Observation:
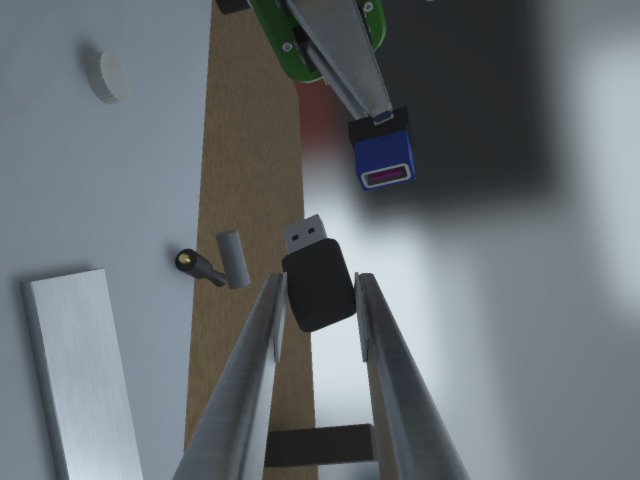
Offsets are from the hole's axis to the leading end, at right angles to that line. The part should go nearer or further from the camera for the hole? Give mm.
Nearer, 6 mm.
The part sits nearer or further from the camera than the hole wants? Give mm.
Further, 6 mm.
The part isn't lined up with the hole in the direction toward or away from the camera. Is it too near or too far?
Too far
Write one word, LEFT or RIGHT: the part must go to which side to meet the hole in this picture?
RIGHT
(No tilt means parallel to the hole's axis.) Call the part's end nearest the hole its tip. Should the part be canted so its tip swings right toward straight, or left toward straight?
Right
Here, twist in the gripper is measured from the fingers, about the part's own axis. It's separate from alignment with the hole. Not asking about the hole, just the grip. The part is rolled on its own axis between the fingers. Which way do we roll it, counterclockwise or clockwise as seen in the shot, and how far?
Clockwise, 22°
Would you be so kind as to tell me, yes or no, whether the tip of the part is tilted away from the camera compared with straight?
Yes
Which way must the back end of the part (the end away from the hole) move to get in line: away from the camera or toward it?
Away from the camera
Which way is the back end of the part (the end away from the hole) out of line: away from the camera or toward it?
Toward it
